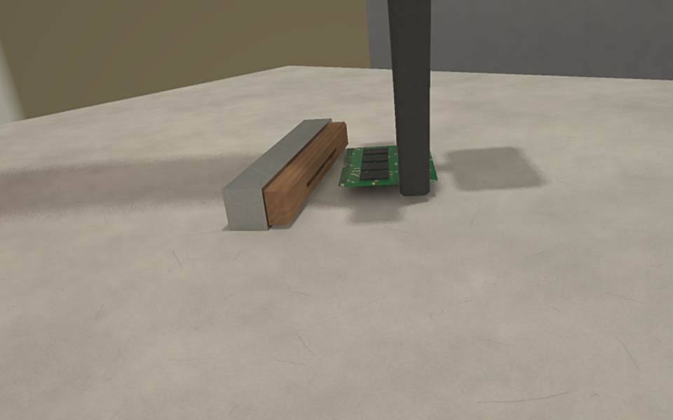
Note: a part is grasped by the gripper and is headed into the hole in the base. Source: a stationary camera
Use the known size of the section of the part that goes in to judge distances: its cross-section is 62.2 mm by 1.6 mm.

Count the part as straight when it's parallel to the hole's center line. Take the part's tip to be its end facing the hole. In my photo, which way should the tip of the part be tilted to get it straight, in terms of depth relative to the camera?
Away from the camera
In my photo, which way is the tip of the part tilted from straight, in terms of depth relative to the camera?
Toward the camera
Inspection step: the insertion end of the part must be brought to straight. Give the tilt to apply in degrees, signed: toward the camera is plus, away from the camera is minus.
-8°
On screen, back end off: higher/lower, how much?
Higher, 2°
